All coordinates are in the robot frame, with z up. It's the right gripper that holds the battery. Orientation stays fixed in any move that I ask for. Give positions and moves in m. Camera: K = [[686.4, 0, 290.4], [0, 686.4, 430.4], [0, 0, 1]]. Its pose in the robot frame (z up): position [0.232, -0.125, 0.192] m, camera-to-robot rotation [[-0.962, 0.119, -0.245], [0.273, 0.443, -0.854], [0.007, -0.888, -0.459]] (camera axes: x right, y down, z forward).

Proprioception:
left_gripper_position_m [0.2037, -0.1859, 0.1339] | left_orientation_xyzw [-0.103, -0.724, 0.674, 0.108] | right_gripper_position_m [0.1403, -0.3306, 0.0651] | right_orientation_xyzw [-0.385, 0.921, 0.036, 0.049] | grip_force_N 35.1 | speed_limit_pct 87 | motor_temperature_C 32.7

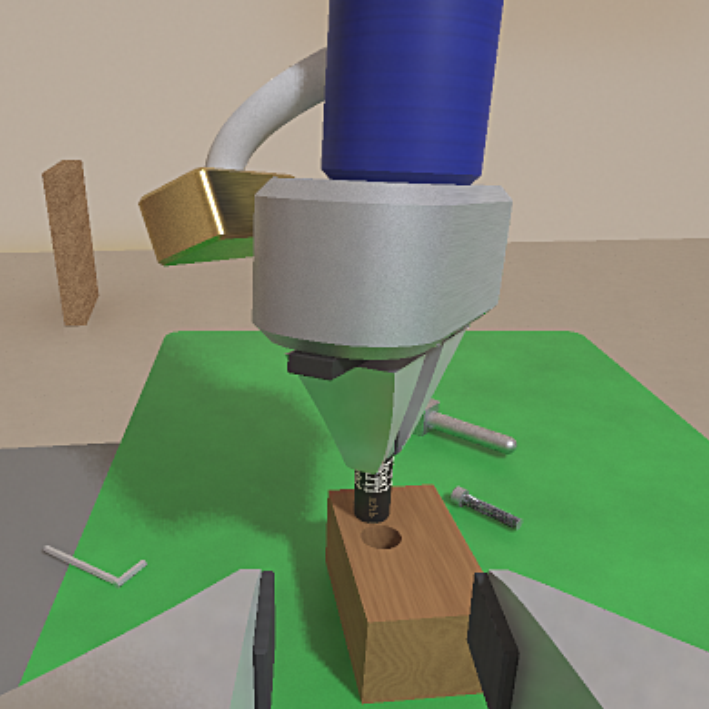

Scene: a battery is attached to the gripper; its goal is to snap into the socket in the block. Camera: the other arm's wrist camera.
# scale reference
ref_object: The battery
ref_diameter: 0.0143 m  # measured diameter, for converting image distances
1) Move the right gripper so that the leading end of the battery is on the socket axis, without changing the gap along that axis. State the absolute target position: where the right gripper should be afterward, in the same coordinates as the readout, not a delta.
[0.1424, -0.3156, 0.0651]
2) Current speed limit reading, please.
87%
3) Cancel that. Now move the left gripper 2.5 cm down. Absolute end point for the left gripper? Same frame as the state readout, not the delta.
[0.2037, -0.1859, 0.1089]
